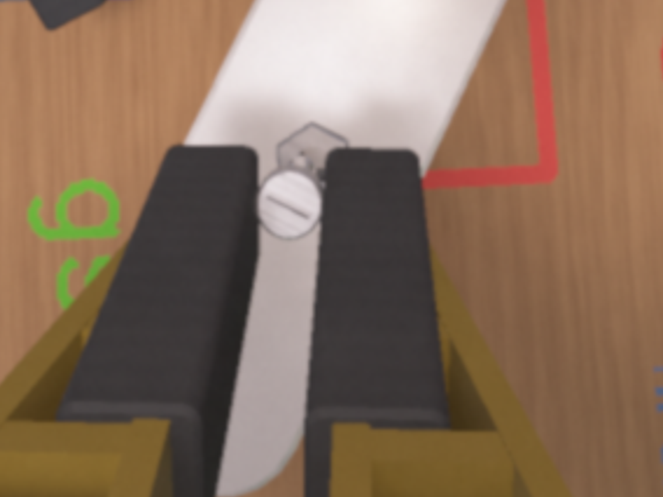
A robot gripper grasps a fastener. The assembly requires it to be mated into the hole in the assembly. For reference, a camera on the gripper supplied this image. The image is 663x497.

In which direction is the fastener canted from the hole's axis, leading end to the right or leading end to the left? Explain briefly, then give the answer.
Leading end at (301, 170)
20 mm back along its center line: (290, 202)
If it were straight, that would be at (284, 204)
The difference has a component of 6.1 px to the right
At about 8.89 px/mm, that's 6.1 / 8.89 = 0.7 mm
Its rear end leans asin(0.7 / 20) = 2° that way, so its leading end points to the left
Answer: left

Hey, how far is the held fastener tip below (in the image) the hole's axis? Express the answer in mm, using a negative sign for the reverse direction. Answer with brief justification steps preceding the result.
Leading end at (301, 170), hole at (313, 165)
Gap along the axis ≈ 7.0 mm
Pushed straight in, it lands at (306, 161)
Its miss has a component of 4.3 px toward the top of the picture
Scale that way ≈ 7.33 px/mm
Offset = 4.3 / 7.33 = 0.6 mm
Answer: -0.6

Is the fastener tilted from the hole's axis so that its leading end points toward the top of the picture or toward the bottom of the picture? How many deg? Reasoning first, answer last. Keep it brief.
Leading end at (301, 170)
20 mm back along its center line: (290, 202)
If it were straight, that would be at (284, 204)
The difference has a component of 2.5 px toward the top of the picture
At about 9.26 px/mm, that's 2.5 / 9.26 = 0.3 mm
Its rear end leans asin(0.3 / 20) = 1° that way, so its leading end points toward the bottom of the picture
Answer: down, 1 deg

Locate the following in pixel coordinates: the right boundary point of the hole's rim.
(331, 166)
